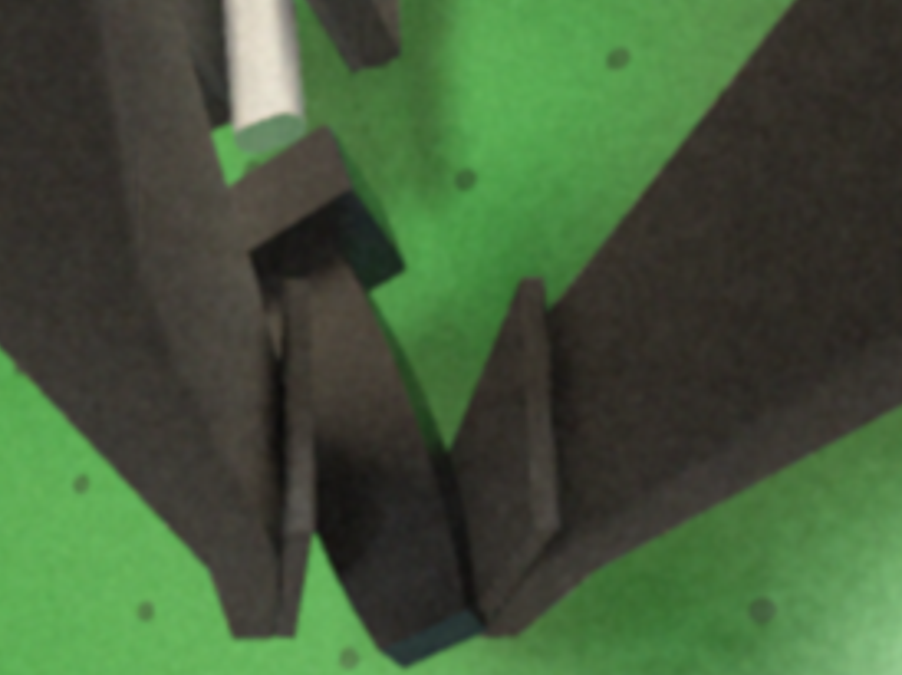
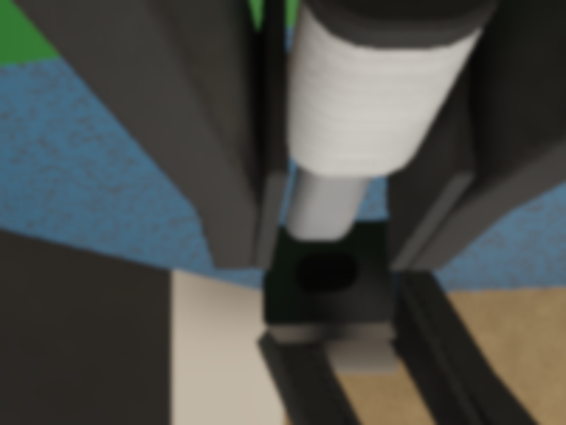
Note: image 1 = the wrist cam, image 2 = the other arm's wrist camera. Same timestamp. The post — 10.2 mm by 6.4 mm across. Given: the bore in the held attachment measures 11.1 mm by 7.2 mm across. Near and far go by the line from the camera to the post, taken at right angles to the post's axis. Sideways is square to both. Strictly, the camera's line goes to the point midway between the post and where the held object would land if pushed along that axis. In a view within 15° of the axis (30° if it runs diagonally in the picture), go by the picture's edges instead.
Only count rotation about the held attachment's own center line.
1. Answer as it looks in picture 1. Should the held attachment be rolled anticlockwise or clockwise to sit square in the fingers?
Clockwise
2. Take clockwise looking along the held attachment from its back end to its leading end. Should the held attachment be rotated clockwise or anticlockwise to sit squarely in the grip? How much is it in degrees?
30° clockwise
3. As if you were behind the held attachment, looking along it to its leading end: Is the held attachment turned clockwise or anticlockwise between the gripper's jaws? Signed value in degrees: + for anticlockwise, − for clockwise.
30
